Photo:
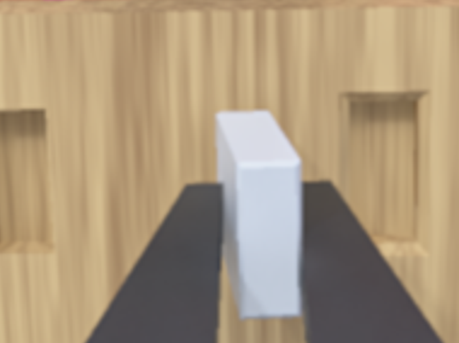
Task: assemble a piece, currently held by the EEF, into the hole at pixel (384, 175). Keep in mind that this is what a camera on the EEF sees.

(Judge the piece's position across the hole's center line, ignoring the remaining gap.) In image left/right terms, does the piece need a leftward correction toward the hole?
No
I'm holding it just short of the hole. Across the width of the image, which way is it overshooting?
To the left.
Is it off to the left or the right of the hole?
left
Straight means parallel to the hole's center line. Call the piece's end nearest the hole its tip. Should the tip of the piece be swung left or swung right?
It should be swung right.
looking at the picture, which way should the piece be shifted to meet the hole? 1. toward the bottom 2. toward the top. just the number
1
